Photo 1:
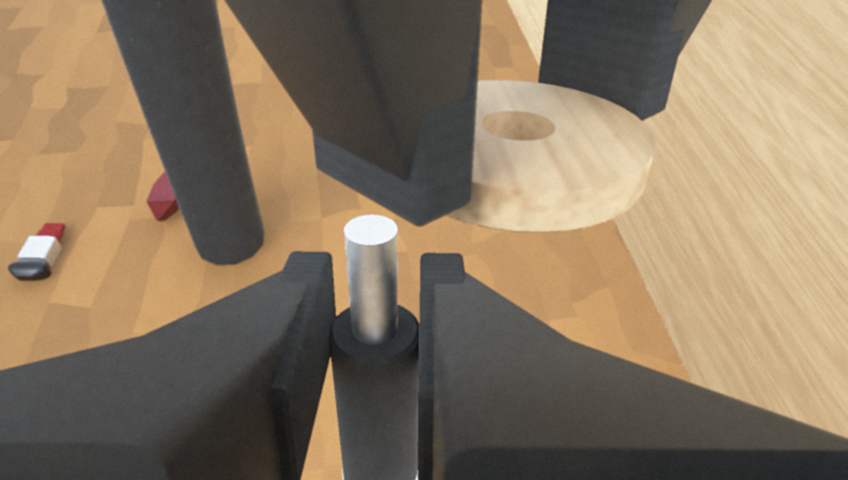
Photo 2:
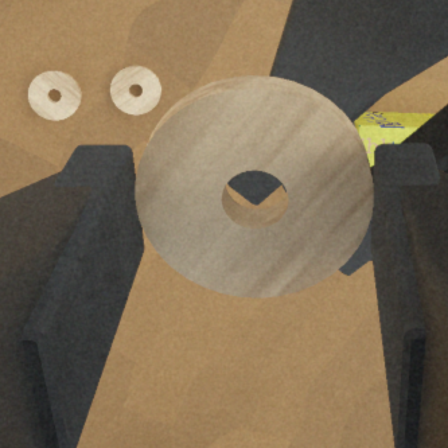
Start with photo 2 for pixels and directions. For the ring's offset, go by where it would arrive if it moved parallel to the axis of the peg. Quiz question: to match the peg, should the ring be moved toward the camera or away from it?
Away from it
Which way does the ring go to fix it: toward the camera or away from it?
Away from the camera, 13.8 mm.
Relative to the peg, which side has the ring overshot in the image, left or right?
Left
